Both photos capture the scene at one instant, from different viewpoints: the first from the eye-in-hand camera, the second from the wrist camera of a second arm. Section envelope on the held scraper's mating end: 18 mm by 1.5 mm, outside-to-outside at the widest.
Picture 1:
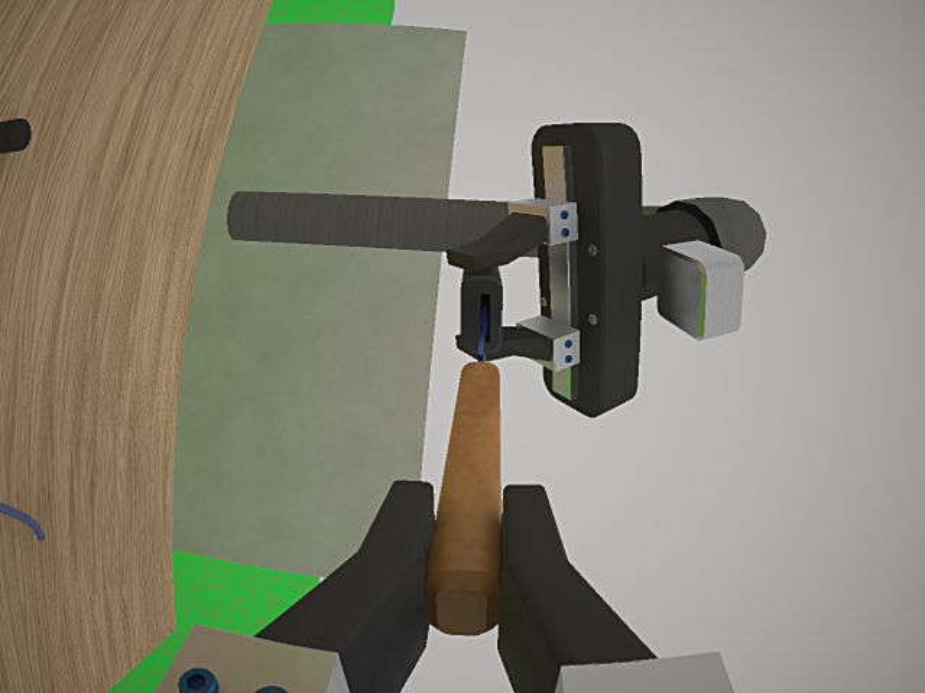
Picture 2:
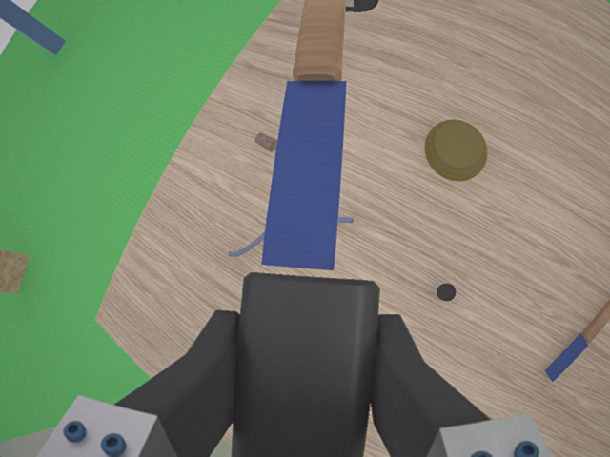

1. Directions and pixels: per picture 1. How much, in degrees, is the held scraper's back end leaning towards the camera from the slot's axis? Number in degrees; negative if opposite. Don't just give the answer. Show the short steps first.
If it were straight, the held scraper would be seen about 18° from end-on
It's seen about 17° from end-on
Its back end leans 18 - 17 = 1° closer to the camera, so its tip points farther from the camera
=> 1
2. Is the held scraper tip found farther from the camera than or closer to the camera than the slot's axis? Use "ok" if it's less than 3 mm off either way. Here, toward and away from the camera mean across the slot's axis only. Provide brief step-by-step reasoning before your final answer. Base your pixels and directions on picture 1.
Picture 1: tip at (484, 327), slot at (484, 319)
Picture 2: tip at (297, 267), slot at (306, 277)
Let g be the gap along the axis, d the offset away from picture 1's camera, and s the offset to the right in picture 1
s ≈ -0.3 mm
In picture 1 it looks 3.0 mm out along the axis: 0.29 g + 0.96 d = 3.0
In picture 2 it looks 2.2 mm out along the axis: 1.0 g - 0.01 d + 0.06 s = 2.2
Solving: g = 2.2 mm, d = 2.4 mm
=> ok
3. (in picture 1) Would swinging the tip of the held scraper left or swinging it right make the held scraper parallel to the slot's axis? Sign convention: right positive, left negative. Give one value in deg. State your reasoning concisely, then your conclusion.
Tip at (484, 327)
50 mm back along its center line: (480, 375)
If it were straight, that would be at (486, 377)
The difference has a component of 5.3 px left
At about 3.29 px/mm, that's 5.3 / 3.29 = 1.6 mm
Its back end leans asin(1.6 / 50) = 2° that way, so its tip points right
=> -2
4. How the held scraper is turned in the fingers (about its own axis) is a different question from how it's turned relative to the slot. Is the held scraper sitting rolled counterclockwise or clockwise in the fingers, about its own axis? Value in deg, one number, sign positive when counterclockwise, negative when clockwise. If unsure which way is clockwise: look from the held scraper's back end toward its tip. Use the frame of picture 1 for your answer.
0
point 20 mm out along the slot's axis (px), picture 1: (485, 335)
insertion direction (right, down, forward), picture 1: [0.03, -0.34, 0.94]
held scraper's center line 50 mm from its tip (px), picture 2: (315, 96)
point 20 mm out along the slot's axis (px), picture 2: (312, 198)
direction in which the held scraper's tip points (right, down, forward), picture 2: [-0.10, 0.97, -0.24]
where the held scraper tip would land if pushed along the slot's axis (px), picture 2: (296, 277)
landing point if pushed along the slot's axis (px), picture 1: (484, 325)
